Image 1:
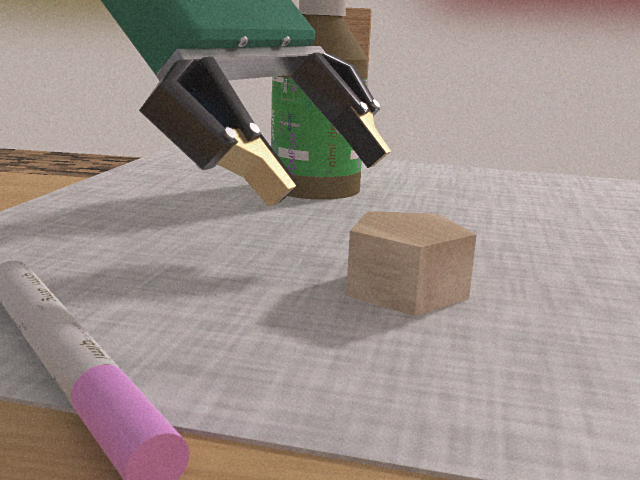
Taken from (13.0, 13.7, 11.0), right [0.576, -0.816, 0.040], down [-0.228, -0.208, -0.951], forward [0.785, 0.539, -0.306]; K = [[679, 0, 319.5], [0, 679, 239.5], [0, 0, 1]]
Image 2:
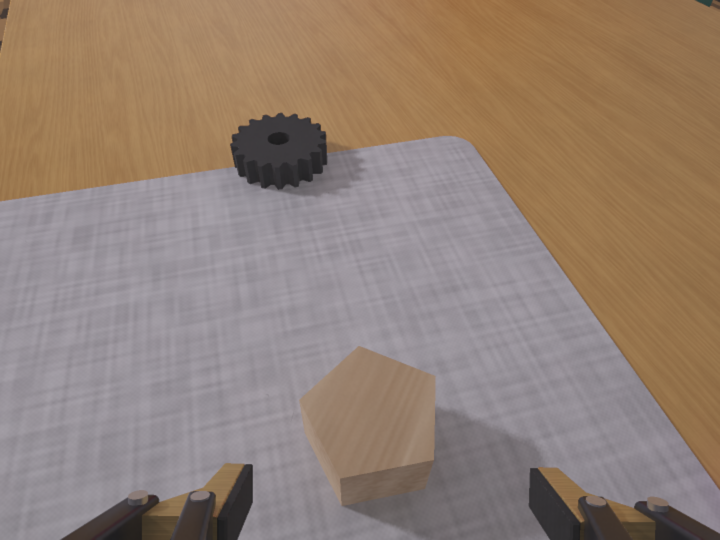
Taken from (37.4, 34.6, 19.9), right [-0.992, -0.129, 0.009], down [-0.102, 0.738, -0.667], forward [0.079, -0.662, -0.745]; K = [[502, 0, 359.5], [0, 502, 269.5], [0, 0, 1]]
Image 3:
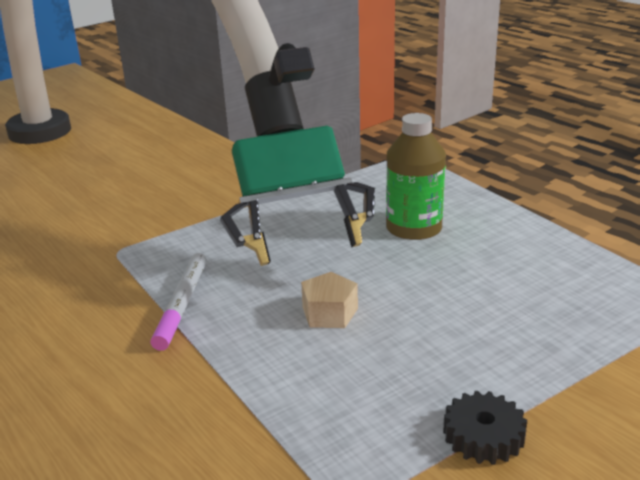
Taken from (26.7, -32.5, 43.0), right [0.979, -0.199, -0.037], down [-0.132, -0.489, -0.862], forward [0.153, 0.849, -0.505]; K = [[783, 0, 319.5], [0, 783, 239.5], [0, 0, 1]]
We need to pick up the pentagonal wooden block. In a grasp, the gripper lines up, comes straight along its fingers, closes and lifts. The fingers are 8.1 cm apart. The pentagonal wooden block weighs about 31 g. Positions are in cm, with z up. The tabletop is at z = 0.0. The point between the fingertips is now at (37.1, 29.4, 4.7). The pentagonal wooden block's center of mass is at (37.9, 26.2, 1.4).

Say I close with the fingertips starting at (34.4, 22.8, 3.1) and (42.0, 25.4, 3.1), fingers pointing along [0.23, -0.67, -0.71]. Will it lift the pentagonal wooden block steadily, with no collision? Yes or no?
No
